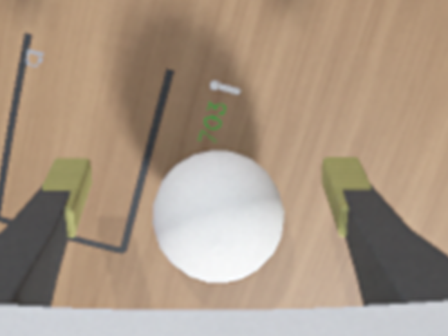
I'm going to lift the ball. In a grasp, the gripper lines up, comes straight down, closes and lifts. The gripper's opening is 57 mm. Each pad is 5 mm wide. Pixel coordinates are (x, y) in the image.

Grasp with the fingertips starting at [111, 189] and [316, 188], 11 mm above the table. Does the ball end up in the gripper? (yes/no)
yes
